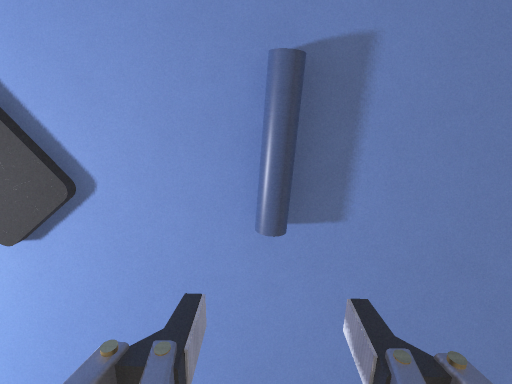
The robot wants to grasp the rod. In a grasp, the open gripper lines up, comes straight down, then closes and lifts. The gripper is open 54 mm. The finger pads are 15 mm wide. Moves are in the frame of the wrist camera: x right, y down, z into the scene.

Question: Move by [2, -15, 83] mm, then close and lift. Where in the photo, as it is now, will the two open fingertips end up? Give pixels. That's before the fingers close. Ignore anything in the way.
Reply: [230, 236] and [308, 238]

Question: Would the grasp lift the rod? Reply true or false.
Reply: false

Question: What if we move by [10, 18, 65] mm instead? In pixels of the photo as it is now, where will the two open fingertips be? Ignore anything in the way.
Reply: [241, 294] and [327, 297]

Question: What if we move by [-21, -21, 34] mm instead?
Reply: [176, 240] and [281, 243]

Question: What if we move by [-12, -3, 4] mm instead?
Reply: [178, 299] and [312, 303]

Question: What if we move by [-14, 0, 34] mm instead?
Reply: [191, 281] and [295, 284]

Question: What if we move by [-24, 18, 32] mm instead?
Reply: [169, 319] and [276, 322]

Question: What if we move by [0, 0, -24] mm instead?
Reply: [191, 343] and [370, 349]

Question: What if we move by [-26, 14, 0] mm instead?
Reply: [140, 346] and [279, 350]
